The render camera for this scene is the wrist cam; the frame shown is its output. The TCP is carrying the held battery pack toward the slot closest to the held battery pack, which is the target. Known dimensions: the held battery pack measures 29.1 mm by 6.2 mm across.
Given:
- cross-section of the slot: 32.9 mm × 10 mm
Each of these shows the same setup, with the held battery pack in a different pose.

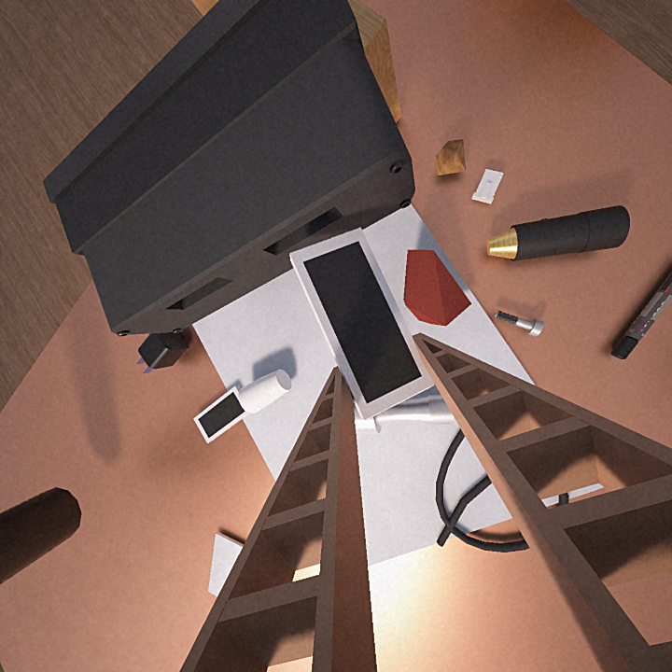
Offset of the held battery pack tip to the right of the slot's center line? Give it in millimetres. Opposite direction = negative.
6.5
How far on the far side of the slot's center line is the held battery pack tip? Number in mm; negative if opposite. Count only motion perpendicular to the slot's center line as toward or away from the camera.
-1.5
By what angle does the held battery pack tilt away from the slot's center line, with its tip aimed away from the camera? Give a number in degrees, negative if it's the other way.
-0.3
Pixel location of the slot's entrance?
(302, 233)

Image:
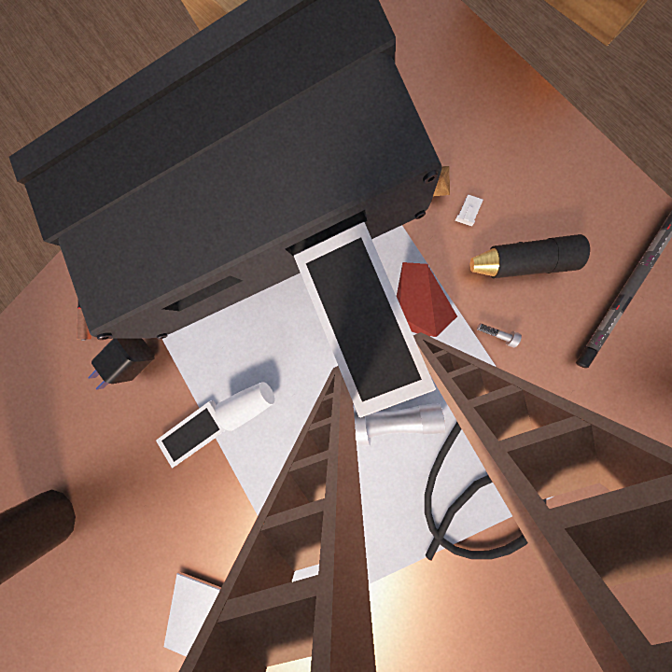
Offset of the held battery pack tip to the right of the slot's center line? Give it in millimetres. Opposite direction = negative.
0.0
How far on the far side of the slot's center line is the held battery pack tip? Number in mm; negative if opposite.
0.0
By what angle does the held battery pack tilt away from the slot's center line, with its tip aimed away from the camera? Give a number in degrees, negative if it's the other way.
0.0
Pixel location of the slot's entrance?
(326, 234)

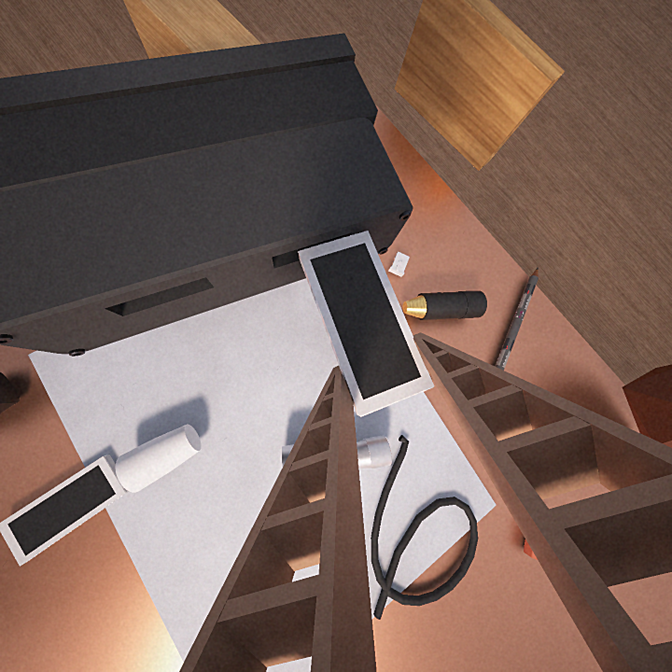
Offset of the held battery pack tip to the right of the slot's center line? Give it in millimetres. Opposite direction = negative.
8.7
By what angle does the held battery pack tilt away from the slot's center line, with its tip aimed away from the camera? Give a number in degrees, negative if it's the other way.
2.5
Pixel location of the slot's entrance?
(312, 250)

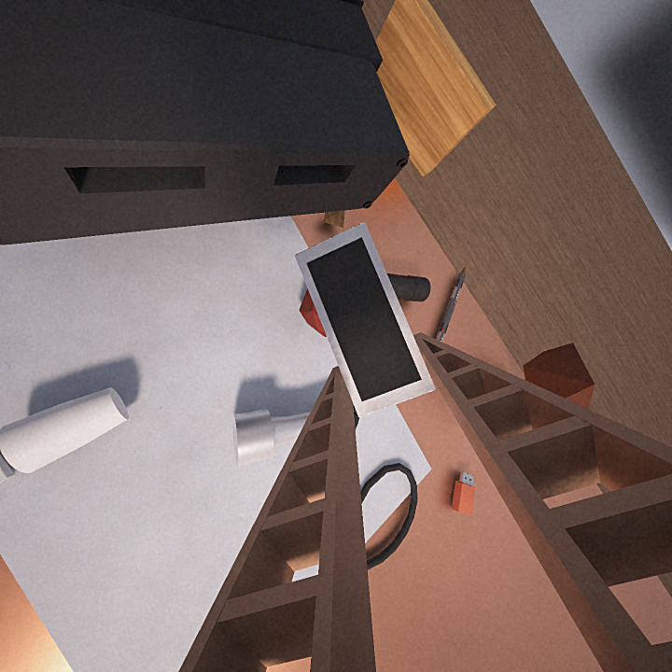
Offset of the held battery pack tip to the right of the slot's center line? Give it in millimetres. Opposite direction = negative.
-4.0
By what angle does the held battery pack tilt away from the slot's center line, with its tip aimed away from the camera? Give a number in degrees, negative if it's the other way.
1.7
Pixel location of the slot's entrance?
(315, 174)

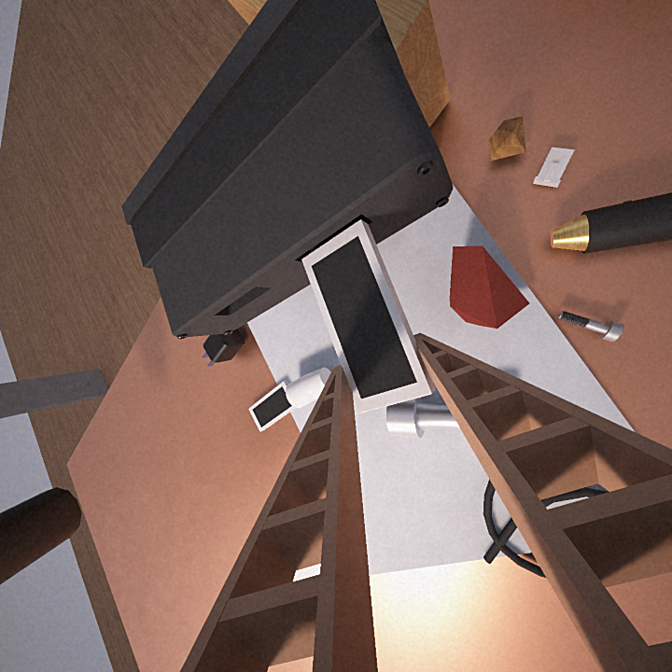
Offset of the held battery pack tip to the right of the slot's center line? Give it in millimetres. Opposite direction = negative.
0.3
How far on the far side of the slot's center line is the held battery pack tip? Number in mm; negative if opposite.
0.0
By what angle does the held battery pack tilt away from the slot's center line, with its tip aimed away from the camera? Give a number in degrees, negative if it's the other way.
0.0
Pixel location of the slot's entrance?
(332, 241)

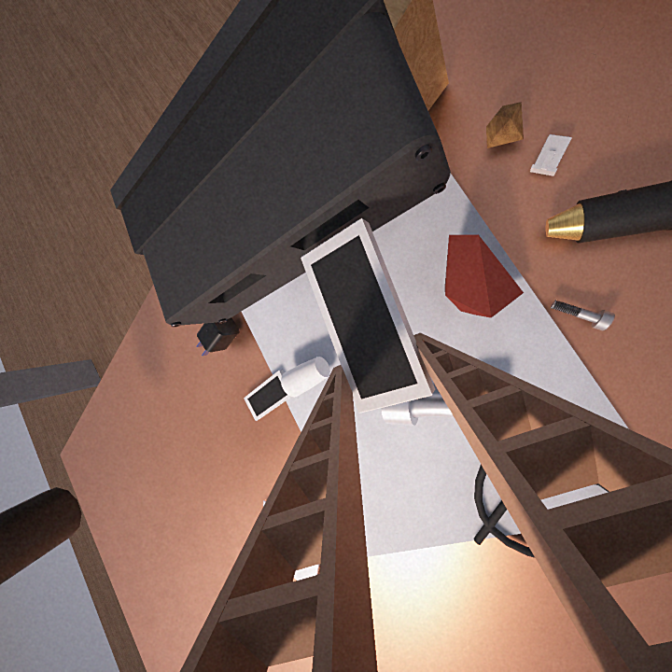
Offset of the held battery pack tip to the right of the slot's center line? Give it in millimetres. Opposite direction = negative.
0.0
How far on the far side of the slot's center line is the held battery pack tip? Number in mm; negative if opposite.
-0.3
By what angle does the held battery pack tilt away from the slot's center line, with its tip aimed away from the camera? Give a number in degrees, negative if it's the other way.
0.0
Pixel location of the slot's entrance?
(328, 227)
